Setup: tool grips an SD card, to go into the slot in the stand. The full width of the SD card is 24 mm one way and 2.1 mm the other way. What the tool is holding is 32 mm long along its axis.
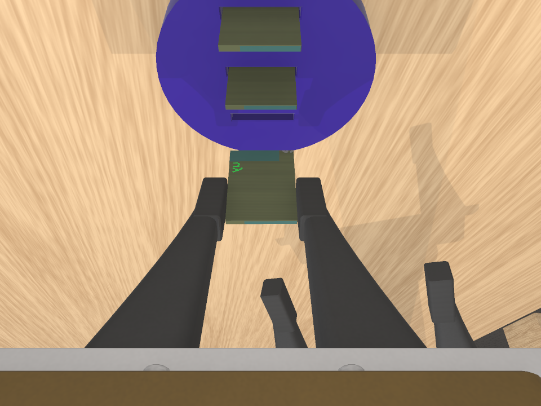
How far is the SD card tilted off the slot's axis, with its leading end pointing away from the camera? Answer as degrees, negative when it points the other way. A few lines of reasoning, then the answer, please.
If it were straight, the SD card would be seen about 47° from end-on
It's seen about 47° from end-on
Its back end leans 47 - 47 = 0°
Answer: 0

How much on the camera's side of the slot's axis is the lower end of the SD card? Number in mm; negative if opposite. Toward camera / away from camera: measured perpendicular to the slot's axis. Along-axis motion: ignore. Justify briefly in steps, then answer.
Leading end at x=261, y=151, slot at x=262, y=117
Gap along the axis ≈ 19.0 mm
Pushed straight in, it lands at x=262, y=117
Its miss has a component of 0.0 px further from the camera
Scale that way ≈ 1.86 px/mm
Offset = 0.0 / 1.86 = 0.0 mm
Answer: 0.0

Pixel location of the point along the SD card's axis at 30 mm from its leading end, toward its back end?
x=261, y=217

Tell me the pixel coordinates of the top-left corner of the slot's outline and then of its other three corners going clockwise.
x=231, y=114, x=293, y=114, x=293, y=120, x=232, y=120

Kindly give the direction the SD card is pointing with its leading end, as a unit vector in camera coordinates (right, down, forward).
[-0.01, -0.82, 0.58]

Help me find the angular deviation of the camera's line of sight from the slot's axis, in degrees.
42 degrees

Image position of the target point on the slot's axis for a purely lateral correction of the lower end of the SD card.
x=262, y=151
